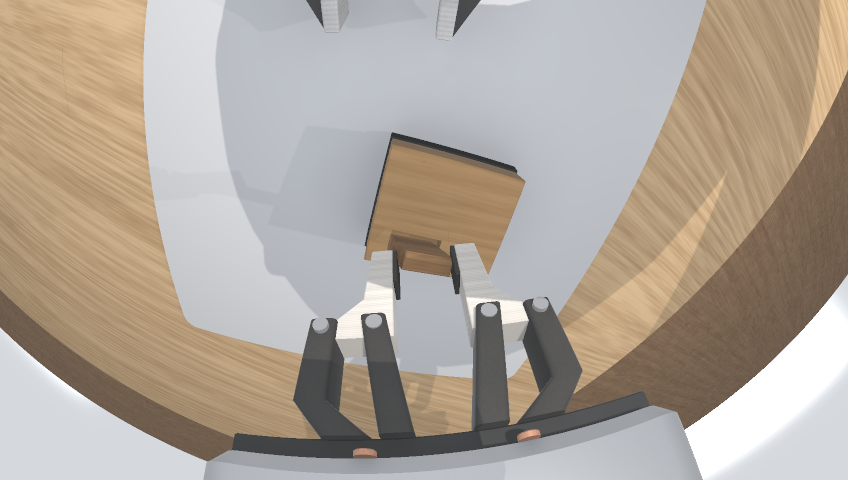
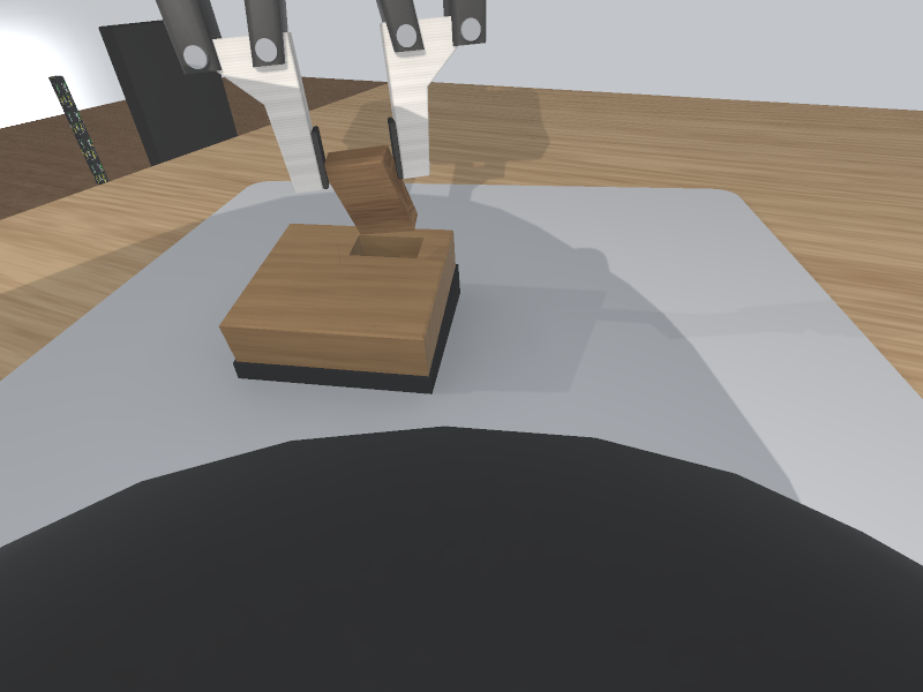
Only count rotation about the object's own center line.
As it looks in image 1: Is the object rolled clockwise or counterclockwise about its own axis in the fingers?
Clockwise

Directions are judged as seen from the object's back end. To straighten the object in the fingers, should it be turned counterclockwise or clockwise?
Counterclockwise

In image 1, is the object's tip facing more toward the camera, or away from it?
Away

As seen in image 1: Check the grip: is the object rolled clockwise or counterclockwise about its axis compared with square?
Clockwise

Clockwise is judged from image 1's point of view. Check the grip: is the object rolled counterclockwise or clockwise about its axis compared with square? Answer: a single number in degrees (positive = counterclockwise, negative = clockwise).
-20

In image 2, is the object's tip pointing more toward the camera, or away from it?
Away
